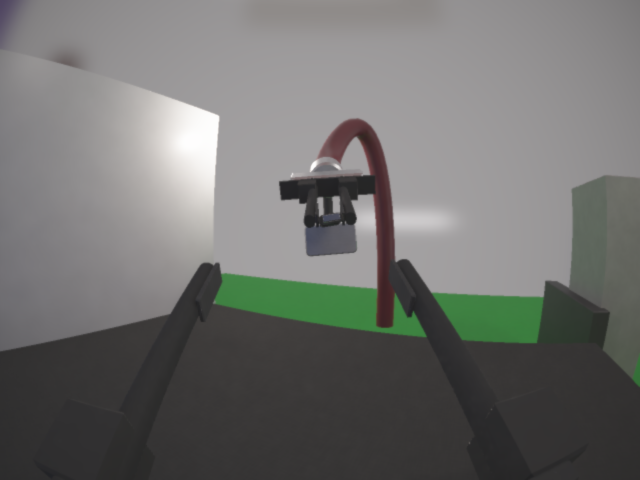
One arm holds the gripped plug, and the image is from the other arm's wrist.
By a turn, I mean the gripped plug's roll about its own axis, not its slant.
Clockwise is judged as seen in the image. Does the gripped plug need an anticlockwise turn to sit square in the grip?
No

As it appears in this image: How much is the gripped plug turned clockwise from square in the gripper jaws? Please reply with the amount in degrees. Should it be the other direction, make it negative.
-6

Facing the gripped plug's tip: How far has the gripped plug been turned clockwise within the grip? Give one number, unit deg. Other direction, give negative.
-6
